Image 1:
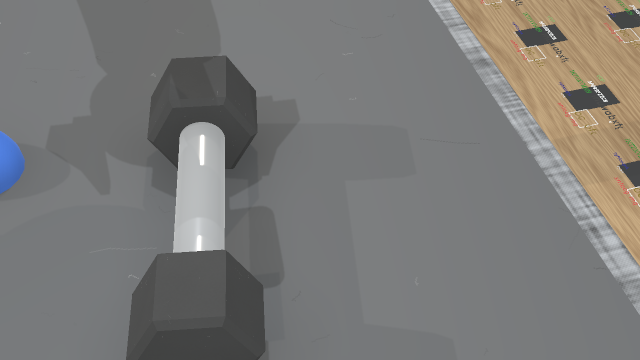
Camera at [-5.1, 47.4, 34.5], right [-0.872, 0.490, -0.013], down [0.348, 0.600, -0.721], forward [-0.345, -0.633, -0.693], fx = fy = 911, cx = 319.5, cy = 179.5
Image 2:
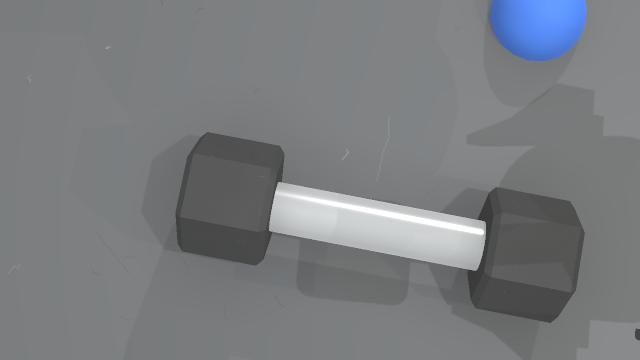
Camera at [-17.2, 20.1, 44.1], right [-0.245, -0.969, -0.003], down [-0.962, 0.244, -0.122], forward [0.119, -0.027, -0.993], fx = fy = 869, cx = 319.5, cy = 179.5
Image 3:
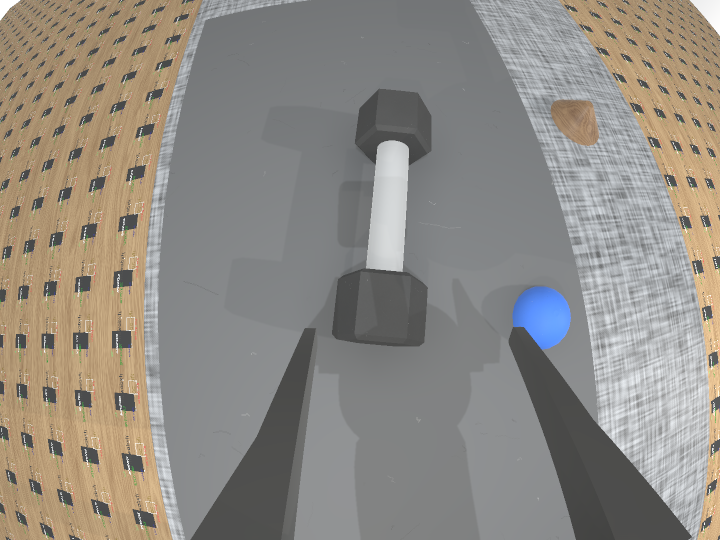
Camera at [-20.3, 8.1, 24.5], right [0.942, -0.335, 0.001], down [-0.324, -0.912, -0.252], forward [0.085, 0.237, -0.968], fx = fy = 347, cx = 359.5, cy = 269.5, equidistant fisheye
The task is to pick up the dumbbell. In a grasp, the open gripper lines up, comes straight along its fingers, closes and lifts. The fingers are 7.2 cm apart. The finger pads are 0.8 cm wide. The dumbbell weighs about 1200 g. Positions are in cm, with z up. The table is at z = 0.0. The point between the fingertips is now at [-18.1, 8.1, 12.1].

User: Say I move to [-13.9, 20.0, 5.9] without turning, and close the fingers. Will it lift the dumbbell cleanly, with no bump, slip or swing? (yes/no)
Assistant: no

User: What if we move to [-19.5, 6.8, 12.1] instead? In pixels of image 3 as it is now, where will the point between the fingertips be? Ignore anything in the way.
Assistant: [392, 384]

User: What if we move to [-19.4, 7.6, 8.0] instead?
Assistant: [381, 362]
